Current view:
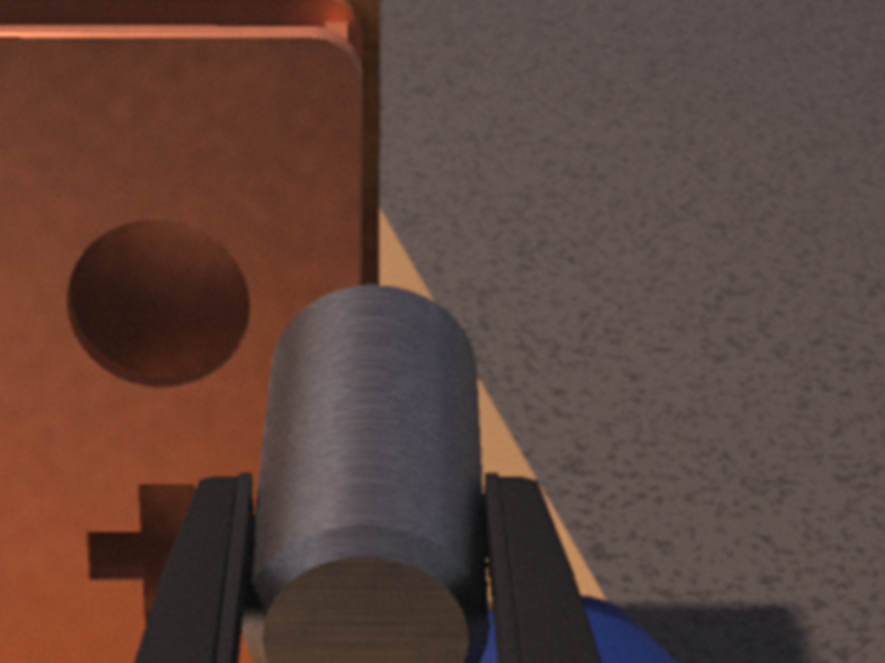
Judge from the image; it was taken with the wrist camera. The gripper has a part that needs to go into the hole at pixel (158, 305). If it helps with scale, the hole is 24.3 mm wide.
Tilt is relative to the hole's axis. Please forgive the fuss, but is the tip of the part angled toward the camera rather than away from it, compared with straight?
Yes
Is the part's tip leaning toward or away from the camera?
It's leaning toward the camera.
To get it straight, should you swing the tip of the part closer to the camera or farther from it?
farther
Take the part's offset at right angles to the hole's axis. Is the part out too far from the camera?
No
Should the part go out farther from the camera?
Yes
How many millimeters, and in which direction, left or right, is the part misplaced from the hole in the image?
26.7 mm, right
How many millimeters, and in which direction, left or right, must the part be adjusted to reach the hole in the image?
26.7 mm, left
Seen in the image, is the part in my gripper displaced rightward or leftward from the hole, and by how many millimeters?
Rightward, 26.7 mm
